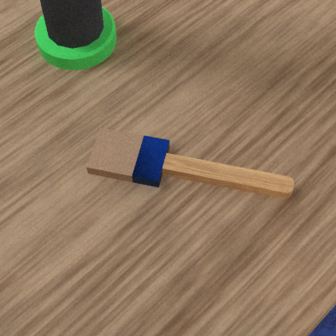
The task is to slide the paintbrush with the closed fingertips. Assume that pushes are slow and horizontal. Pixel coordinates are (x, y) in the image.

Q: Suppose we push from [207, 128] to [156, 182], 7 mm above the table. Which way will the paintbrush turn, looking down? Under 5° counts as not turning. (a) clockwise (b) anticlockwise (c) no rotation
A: a
